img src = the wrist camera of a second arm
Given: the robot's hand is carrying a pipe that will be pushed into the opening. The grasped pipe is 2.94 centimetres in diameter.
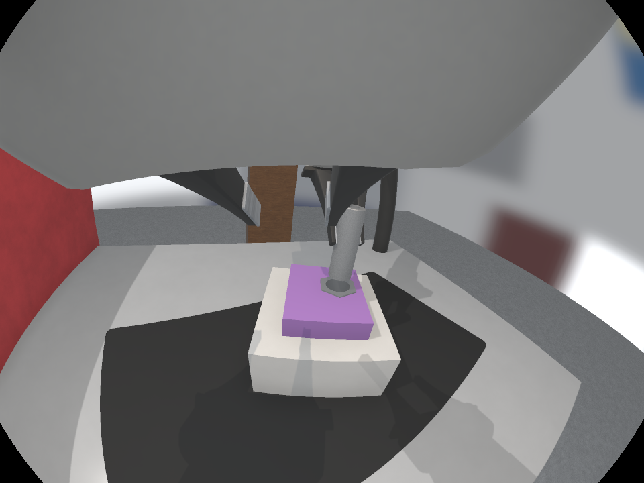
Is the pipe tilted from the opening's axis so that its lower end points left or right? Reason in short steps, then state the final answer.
Lower end at (339, 275)
50 mm back along its center line: (347, 239)
If it were straight, that would be at (346, 239)
The difference has a component of 1.3 px right
At about 0.84 px/mm, that's 1.3 / 0.84 = 1.5 mm
Its tail end leans asin(1.5 / 50) = 2° that way, so its lower end points left
So: left
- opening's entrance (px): (337, 285)
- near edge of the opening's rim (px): (336, 291)
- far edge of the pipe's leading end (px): (340, 270)
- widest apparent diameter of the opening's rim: 24 px
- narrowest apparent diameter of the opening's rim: 13 px
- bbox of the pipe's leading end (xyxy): [328, 269, 350, 281]
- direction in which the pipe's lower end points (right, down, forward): [-0.15, 0.93, 0.34]
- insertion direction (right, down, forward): [-0.12, 0.93, 0.35]
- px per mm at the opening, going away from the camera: 0.4
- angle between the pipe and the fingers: 36 deg
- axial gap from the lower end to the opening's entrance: 15.1 mm
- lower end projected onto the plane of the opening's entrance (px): (337, 285)
